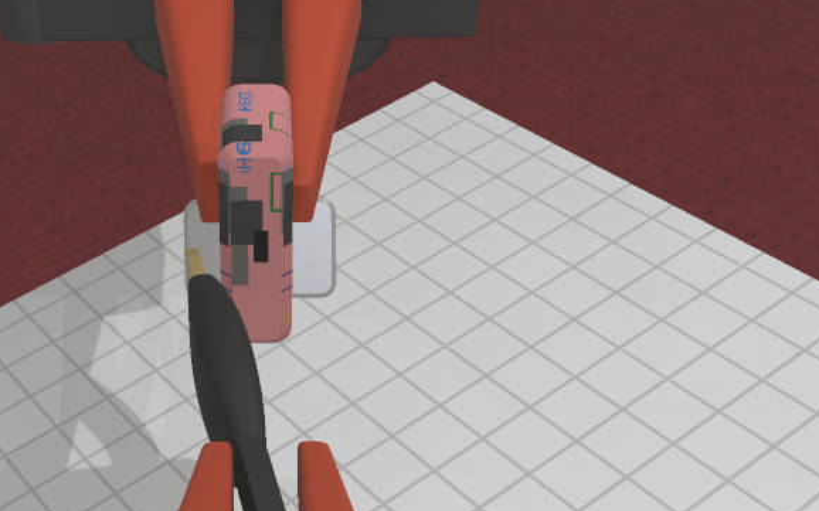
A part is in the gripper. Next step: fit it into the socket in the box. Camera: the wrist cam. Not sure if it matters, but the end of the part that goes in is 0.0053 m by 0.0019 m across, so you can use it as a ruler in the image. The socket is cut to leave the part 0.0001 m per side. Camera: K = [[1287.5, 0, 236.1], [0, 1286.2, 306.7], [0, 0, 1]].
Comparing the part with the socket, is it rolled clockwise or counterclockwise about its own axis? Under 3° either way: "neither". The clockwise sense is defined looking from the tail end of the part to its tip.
neither
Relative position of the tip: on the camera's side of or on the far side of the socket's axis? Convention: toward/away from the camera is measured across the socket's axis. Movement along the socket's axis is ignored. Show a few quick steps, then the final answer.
Tip at [191, 262], socket at [261, 246]
Gap along the axis ≈ 0.3 mm
Pushed straight in, it lands at [192, 261]
Its miss has a component of 17.6 px away from the camera
Scale that way ≈ 5.42 px/mm
Offset = 17.6 / 5.42 = 3.2 mm
So: far side
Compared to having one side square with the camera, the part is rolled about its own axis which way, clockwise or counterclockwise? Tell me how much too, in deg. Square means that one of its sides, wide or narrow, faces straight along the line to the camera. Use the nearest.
clockwise, 12°
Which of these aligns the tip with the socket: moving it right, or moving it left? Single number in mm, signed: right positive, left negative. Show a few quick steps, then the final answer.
Tip at [191, 262], socket at [261, 246]
Gap along the axis ≈ 0.3 mm
Pushed straight in, it lands at [192, 261]
Its miss has a component of 68.3 px left
Scale that way ≈ 6.25 px/mm
Offset = 68.3 / 6.25 = 10.9 mm
So: 10.9
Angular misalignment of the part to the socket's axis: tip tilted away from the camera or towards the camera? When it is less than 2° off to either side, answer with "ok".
ok
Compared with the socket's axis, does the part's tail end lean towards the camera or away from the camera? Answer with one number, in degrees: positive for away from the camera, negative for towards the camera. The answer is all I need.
-1
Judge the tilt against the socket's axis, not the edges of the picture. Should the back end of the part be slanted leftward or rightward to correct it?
It should be slanted leftward.
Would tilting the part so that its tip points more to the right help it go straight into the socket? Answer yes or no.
yes
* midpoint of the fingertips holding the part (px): [265, 465]
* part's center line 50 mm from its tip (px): [246, 451]
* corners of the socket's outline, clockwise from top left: [254, 231], [267, 231], [267, 261], [254, 261]
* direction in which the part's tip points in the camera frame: [-0.17, -0.51, 0.84]
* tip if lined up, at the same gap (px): [261, 247]
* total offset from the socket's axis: 11.4 mm
